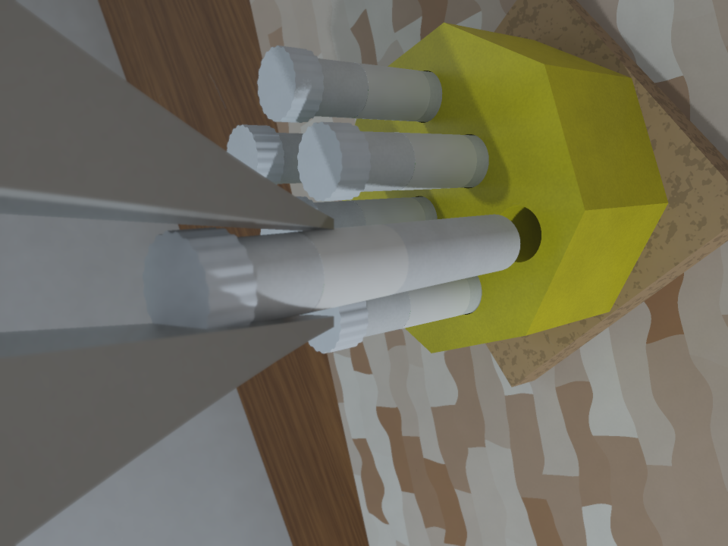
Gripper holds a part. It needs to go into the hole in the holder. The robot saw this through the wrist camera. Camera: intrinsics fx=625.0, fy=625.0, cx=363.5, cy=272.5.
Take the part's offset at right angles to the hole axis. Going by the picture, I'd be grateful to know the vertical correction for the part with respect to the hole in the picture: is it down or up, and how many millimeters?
Up, 1.7 mm
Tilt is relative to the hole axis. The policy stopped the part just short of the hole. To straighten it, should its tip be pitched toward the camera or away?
Its tip should be pitched toward the camera.
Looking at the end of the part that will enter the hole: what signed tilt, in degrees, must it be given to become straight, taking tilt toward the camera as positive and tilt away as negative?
9.0°
